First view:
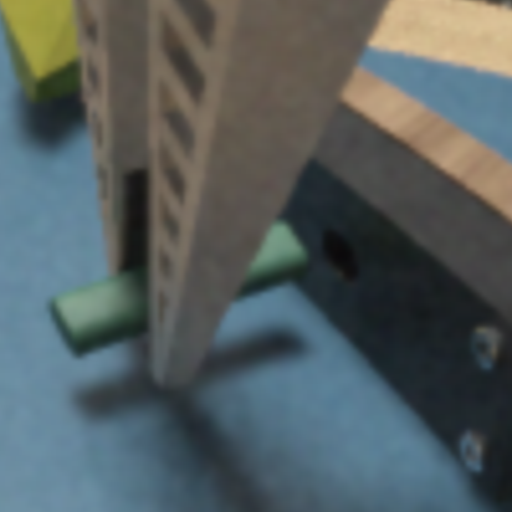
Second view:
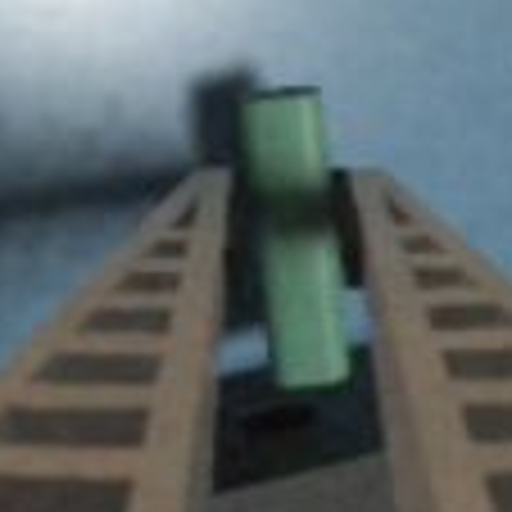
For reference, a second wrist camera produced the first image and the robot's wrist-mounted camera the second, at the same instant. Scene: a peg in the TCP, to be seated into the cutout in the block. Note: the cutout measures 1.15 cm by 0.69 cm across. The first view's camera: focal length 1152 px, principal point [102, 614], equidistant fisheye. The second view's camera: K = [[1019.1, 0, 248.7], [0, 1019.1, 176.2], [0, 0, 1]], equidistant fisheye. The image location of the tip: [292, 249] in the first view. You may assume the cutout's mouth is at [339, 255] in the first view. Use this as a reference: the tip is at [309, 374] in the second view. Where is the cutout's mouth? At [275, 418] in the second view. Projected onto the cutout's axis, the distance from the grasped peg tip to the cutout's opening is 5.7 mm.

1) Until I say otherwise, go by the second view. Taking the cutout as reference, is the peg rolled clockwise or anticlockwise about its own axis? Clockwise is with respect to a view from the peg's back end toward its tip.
clockwise
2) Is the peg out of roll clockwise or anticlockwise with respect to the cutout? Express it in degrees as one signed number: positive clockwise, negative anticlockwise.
23
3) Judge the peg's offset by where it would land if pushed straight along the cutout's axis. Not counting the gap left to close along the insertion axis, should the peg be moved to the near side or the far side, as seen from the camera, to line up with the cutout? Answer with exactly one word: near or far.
near
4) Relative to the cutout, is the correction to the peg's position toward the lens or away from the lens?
Toward the lens
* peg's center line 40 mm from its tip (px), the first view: [64, 327]
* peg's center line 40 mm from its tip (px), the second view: [278, 95]
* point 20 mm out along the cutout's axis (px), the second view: [273, 289]
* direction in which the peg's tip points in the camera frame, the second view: [0.12, 0.94, 0.31]
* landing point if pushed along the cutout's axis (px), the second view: [309, 408]
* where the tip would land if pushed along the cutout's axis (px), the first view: [323, 242]
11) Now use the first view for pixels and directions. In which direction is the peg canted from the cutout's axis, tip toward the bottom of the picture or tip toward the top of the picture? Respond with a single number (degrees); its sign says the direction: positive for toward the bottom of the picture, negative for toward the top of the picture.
-5
